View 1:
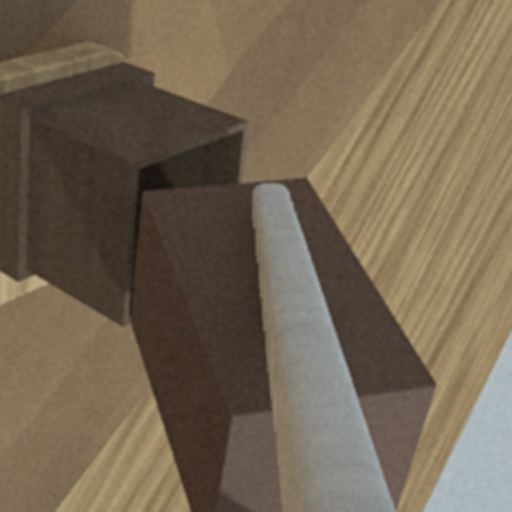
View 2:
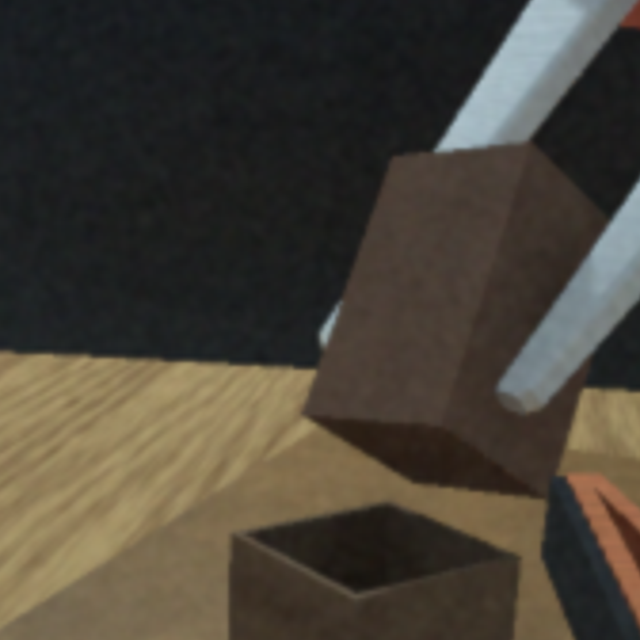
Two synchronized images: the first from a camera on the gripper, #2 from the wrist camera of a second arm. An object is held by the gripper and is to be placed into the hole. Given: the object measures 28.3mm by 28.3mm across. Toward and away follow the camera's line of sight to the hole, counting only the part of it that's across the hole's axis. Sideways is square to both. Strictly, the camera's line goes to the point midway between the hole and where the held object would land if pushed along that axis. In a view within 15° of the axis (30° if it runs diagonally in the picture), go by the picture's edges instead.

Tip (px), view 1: (216, 250)
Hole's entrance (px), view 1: (187, 220)
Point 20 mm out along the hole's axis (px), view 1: (274, 261)
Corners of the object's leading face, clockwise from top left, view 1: (142, 190), (306, 176), (281, 303), (130, 322)
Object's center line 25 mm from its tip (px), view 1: (265, 358)
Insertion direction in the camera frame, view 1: [-0.74, -0.27, 0.62]
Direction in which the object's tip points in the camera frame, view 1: [-0.25, -0.51, 0.82]
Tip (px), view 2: (425, 457)
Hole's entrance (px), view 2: (373, 544)
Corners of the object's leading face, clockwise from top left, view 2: (300, 415), (440, 426), (549, 500), (412, 484)
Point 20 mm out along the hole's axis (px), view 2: (379, 417)
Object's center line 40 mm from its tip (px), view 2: (499, 227)
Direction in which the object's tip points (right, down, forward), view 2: [-0.34, 0.92, -0.17]
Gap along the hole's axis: 13.1 mm
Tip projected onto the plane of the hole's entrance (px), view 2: (420, 539)
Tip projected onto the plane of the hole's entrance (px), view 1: (160, 223)
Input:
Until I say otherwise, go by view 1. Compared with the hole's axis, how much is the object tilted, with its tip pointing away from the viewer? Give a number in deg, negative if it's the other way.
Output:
21
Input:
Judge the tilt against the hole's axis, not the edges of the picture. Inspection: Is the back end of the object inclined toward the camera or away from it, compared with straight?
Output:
The back end is inclined 21° toward the camera.
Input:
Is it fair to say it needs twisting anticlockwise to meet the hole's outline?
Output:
No
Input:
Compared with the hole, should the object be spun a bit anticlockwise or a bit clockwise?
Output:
clockwise
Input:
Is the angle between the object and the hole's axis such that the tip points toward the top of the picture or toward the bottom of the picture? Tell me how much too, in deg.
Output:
Up, 27 deg
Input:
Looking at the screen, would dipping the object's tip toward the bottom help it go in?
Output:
Yes
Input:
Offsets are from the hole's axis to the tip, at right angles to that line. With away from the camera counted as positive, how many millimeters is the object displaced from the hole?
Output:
-7.5 mm
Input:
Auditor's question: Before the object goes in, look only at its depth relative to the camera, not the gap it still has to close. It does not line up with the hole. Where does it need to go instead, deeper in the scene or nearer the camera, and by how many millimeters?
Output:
Deeper in the scene, 7.5 mm
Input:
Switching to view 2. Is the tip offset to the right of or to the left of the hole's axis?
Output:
Right
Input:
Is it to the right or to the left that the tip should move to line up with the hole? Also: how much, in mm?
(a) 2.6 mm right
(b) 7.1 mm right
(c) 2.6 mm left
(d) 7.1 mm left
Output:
d
